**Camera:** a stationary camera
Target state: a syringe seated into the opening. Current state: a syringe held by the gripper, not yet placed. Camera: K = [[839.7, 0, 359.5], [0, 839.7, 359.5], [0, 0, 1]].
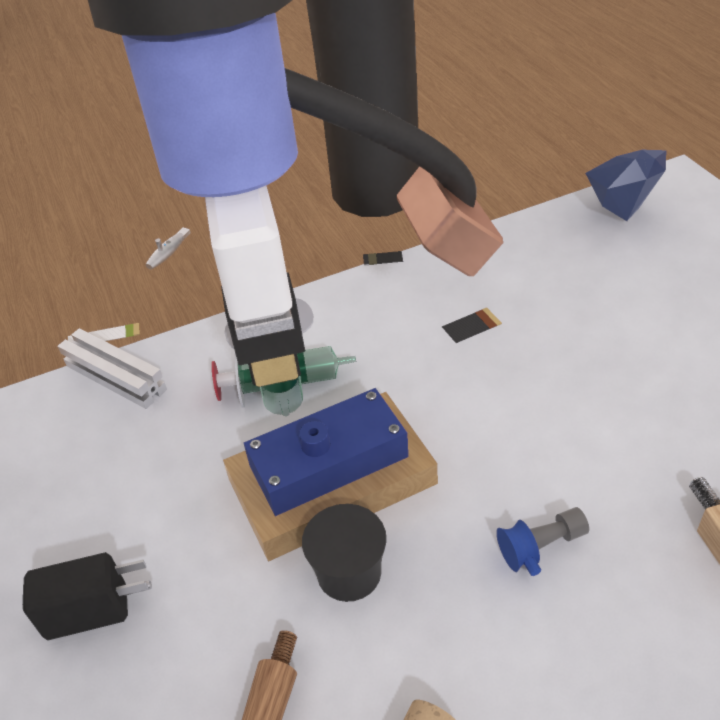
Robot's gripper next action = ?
Swing the syringe's top 7° away from the viewer, pivoting on its tip. Shift the syringe 13 mm to the right and 17 mm toward the viewer. Then push it straight in.
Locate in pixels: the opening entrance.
[313, 431]
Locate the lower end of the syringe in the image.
[285, 413]
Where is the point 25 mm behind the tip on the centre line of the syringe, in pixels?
[281, 387]
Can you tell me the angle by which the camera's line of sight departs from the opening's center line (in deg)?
40°
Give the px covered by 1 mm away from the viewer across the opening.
1.4
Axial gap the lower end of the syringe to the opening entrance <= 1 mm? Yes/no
Yes
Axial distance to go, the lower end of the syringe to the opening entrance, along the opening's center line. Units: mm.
0 mm
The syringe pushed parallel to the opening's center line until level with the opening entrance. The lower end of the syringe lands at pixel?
[286, 413]
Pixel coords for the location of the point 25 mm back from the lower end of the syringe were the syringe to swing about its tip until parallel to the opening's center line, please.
[279, 383]
